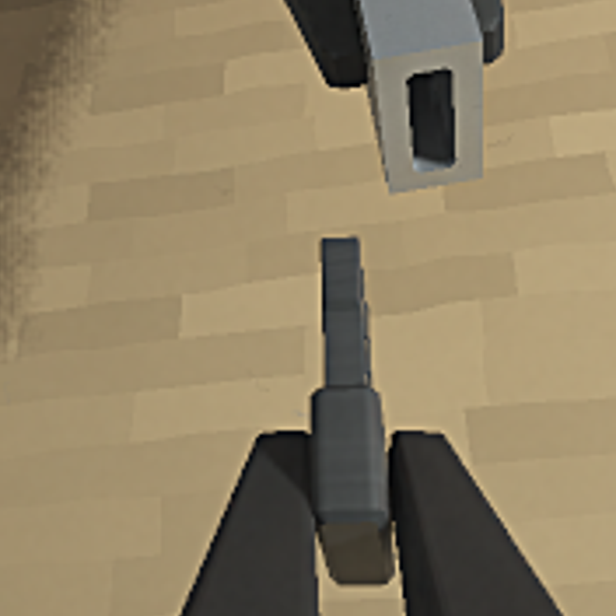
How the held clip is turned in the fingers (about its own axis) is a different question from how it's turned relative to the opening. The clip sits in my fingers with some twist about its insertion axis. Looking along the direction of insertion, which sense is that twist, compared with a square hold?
Counterclockwise
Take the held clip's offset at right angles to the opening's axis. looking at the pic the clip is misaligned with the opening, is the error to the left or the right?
to the left
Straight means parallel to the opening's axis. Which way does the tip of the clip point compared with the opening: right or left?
Right
